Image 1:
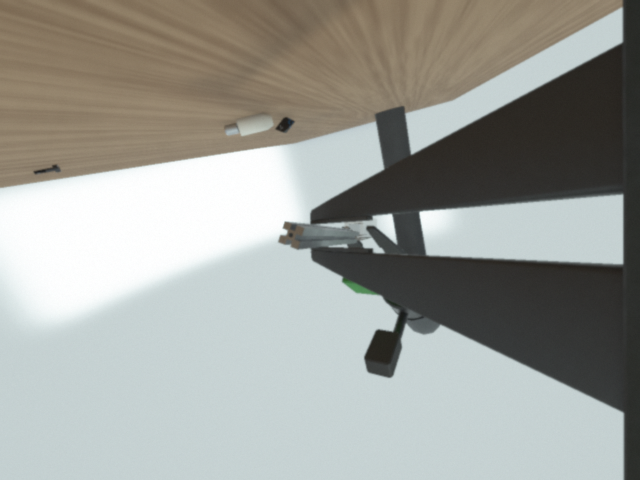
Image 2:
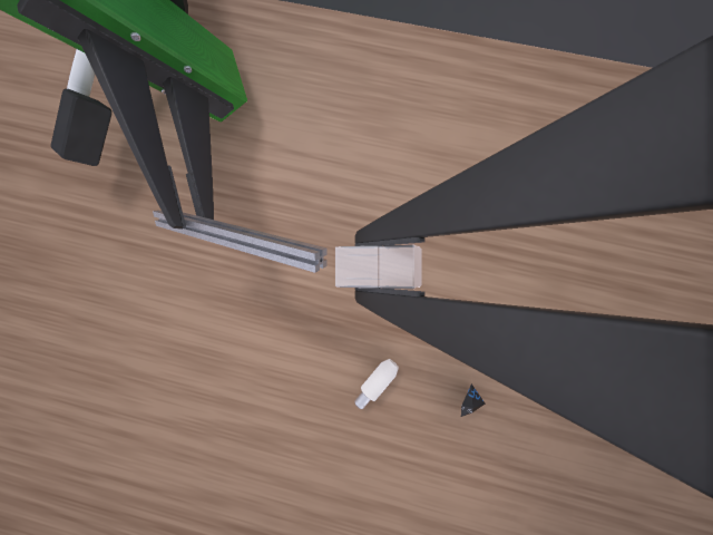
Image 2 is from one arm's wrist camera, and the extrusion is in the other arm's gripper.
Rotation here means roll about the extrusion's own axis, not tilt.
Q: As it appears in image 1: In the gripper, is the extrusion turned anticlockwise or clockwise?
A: Clockwise
